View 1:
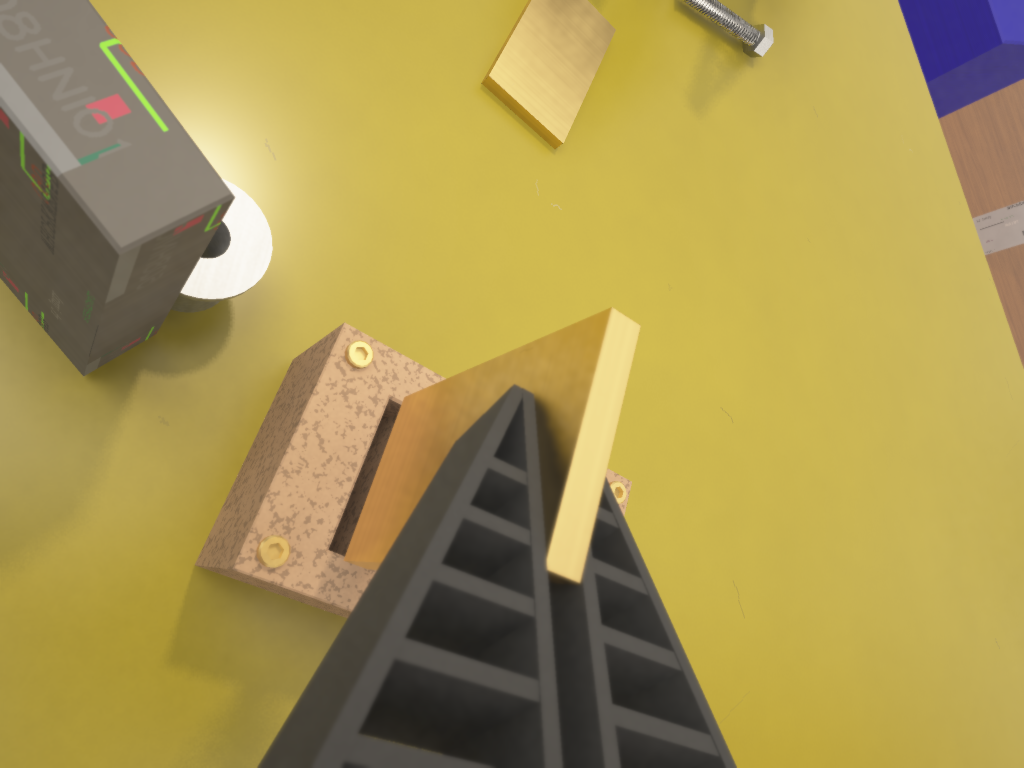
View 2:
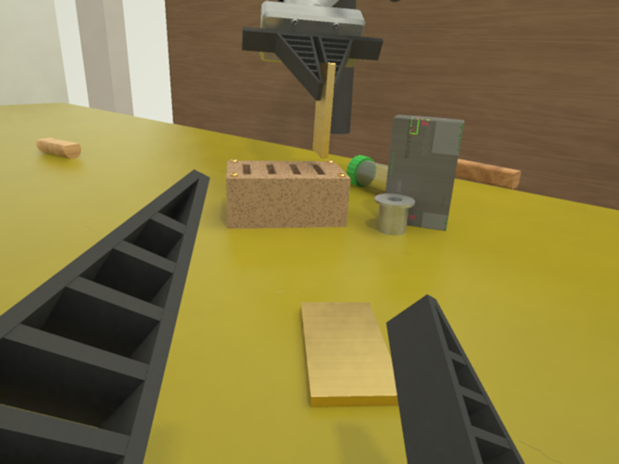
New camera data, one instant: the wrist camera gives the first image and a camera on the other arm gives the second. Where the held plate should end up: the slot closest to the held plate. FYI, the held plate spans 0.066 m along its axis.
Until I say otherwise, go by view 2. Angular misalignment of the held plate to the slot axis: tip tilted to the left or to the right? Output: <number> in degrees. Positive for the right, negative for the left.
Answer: -1
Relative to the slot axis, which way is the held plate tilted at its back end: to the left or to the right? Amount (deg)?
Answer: 1 degree right
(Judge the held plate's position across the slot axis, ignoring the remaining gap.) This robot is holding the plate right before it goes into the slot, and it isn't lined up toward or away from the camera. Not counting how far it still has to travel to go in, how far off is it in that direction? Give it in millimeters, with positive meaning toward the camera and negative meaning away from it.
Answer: -2.5 mm
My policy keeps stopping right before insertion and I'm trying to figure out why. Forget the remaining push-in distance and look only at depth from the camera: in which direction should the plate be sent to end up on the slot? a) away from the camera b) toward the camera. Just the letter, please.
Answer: b
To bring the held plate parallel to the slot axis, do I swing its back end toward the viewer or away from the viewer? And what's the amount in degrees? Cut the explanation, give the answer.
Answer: 1 degree toward
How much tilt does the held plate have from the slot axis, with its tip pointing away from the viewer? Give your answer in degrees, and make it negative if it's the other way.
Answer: -1
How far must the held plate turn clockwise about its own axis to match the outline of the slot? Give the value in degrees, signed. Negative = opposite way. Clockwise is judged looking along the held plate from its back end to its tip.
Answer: 1
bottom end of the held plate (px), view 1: (386, 479)
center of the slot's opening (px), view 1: (372, 475)
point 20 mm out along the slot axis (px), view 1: (414, 467)
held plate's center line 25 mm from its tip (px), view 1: (443, 468)
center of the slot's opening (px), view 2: (318, 168)
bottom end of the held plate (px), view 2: (319, 153)
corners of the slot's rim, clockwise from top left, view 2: (311, 163), (318, 163), (326, 174), (318, 174)
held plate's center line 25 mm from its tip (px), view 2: (322, 120)
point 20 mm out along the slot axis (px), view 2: (319, 143)
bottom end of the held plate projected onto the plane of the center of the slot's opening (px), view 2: (319, 168)
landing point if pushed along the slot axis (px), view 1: (364, 483)
